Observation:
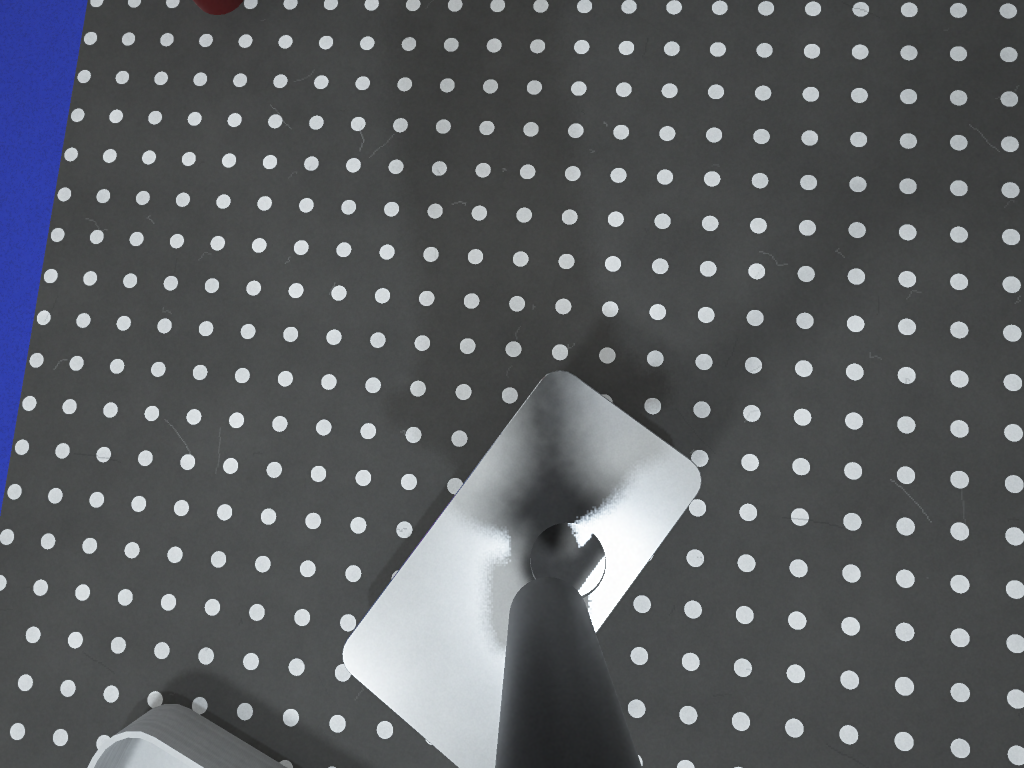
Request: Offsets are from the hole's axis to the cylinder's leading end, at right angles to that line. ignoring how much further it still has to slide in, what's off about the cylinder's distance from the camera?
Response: it's too far
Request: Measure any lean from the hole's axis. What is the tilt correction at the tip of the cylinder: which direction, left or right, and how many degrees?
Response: Right, 2°
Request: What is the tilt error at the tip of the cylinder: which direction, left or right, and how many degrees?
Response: Left, 2°
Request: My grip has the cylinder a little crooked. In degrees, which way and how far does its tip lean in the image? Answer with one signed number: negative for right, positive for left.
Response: 2°
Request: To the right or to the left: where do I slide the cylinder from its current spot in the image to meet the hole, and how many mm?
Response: To the right, 8.0 mm
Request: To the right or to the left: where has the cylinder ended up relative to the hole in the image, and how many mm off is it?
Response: To the left, 8.0 mm
